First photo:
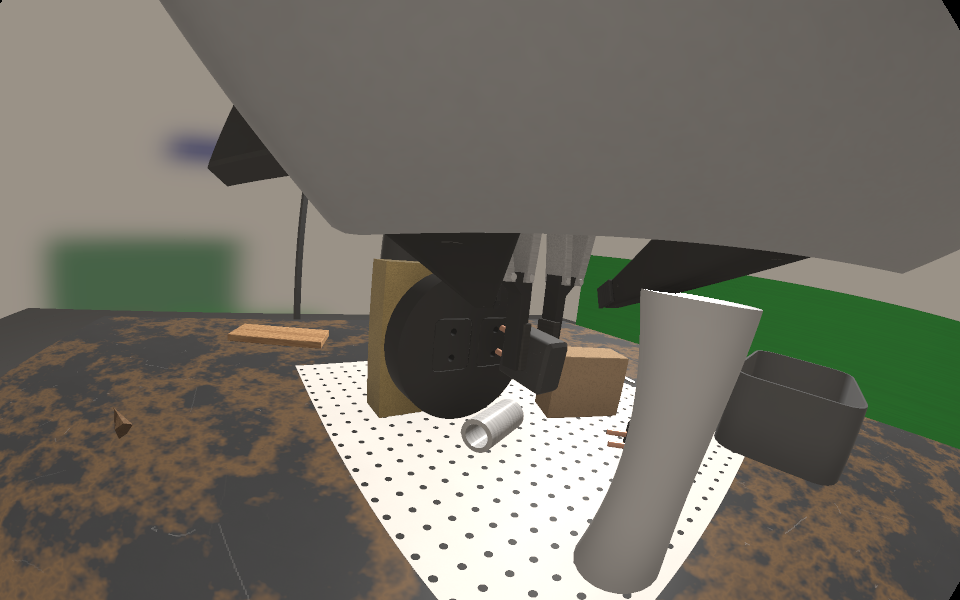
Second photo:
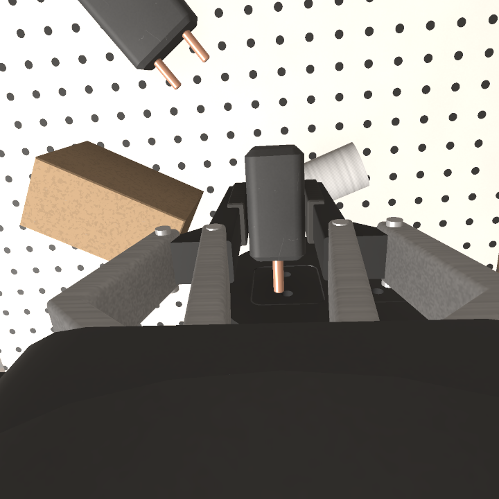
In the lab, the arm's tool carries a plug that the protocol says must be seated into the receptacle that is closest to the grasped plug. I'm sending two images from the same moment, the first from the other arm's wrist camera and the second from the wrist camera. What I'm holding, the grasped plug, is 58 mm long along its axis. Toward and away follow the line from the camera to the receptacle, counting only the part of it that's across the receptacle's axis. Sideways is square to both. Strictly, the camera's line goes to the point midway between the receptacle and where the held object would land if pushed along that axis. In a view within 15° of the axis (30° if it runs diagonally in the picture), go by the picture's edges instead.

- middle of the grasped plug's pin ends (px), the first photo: [499, 339]
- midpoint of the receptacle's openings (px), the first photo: [494, 341]
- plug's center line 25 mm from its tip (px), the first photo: [520, 351]
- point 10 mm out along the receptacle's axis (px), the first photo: [502, 345]
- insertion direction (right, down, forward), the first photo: [-0.57, -0.18, 0.80]
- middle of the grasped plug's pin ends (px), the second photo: [278, 283]
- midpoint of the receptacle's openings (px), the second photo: [286, 283]
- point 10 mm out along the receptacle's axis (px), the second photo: [285, 262]
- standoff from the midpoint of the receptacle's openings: 1 mm
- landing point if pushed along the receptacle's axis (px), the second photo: [278, 285]
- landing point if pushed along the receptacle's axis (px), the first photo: [498, 339]

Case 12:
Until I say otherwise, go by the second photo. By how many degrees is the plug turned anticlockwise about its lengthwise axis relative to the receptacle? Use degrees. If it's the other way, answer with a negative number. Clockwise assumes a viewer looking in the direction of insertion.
0.0

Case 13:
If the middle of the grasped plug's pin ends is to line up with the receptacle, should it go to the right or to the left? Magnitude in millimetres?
3 mm right

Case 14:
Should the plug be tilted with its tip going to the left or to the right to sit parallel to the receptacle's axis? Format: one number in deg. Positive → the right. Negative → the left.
-0.2

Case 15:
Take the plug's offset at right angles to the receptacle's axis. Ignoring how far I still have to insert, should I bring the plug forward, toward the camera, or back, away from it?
I should bring it back.

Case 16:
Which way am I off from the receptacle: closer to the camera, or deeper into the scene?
Closer to the camera.

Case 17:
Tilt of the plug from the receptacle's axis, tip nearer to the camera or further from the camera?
nearer

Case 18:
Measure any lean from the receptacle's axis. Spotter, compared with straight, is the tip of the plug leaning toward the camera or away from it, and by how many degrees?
Toward the camera, 5.5°
